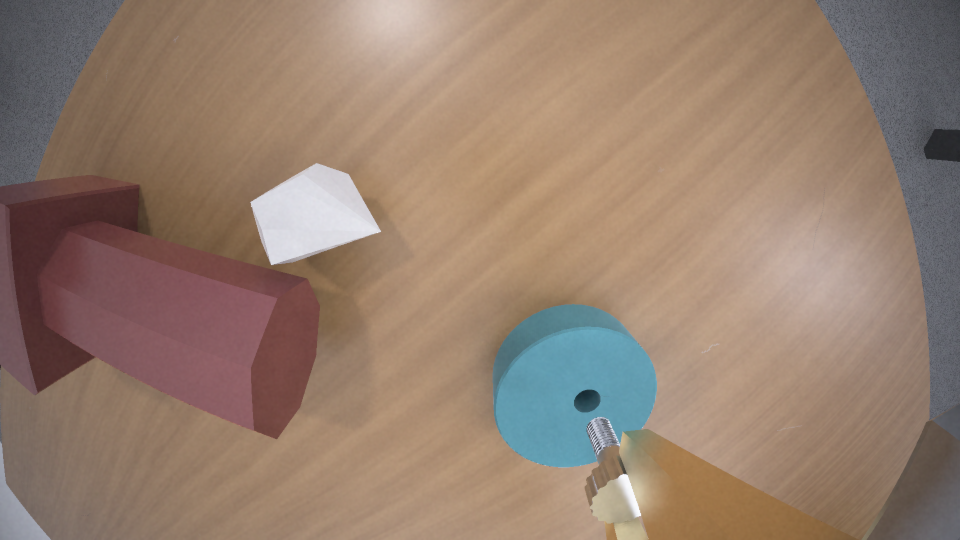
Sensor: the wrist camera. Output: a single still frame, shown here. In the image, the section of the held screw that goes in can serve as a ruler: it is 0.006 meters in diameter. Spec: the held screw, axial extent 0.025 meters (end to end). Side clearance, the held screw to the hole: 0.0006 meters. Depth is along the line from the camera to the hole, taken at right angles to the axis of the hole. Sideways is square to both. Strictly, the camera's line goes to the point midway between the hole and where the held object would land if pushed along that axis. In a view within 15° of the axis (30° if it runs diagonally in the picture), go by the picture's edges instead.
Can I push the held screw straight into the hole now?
Yes. It's lined up and straight, so push it straight in.
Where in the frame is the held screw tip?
[598, 426]
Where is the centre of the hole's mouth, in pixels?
[587, 401]
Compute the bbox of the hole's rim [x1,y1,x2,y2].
[573, 389, 600, 412]
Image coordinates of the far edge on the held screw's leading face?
[601, 434]
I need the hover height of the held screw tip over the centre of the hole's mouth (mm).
11.7
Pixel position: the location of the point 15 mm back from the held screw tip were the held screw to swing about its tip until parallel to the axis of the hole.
[614, 467]
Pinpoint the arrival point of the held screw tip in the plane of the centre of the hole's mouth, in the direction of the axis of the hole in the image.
[587, 400]
